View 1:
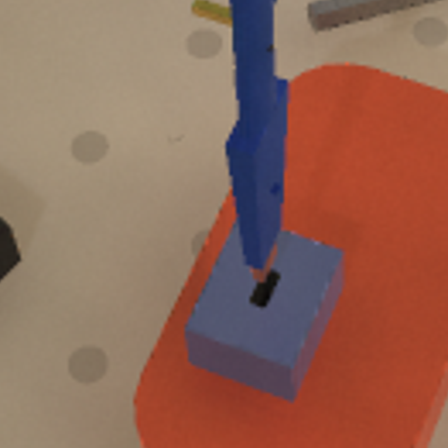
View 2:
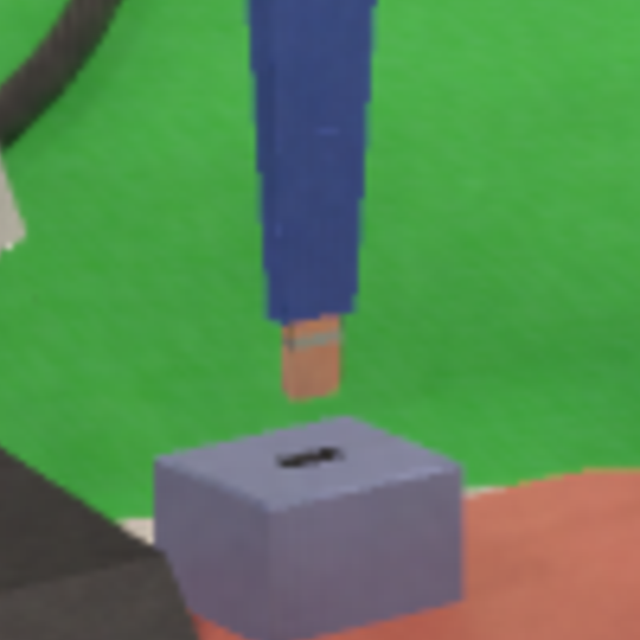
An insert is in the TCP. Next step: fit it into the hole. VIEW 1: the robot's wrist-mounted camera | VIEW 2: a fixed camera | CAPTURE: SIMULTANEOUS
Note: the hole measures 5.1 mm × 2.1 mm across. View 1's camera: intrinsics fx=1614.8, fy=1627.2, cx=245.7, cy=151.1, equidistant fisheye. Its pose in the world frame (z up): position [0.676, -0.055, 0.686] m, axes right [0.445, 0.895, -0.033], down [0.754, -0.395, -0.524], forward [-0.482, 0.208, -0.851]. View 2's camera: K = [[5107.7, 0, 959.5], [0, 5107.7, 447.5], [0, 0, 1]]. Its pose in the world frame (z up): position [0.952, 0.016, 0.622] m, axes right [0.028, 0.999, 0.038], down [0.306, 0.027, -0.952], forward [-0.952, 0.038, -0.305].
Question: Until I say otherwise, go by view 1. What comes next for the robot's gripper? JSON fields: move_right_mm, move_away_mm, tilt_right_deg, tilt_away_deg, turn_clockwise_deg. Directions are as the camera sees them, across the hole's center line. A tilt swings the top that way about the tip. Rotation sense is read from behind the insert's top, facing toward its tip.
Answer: {"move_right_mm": -0.1, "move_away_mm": -0.2, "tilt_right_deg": 0, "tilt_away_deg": 0, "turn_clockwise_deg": 0}
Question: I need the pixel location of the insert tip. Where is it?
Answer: (264, 269)
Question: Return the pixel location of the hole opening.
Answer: (265, 288)
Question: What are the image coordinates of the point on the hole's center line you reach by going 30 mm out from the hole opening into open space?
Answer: (258, 163)
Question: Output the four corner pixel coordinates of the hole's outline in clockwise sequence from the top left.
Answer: (264, 268), (280, 274), (265, 307), (249, 302)
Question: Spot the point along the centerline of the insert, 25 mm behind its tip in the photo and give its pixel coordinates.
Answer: (259, 162)
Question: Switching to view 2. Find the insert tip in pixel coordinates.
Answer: (311, 395)
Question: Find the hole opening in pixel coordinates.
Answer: (309, 458)
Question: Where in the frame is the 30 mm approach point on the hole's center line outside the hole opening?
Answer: (308, 62)
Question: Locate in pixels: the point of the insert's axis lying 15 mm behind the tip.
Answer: (311, 198)
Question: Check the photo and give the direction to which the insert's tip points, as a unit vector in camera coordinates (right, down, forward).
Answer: [-0.04, 0.95, 0.30]
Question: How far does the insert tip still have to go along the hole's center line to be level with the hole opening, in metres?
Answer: 0.005 m
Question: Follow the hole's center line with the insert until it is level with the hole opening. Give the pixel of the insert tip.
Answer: (311, 457)
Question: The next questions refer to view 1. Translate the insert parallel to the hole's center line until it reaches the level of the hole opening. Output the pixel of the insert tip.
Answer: (265, 286)
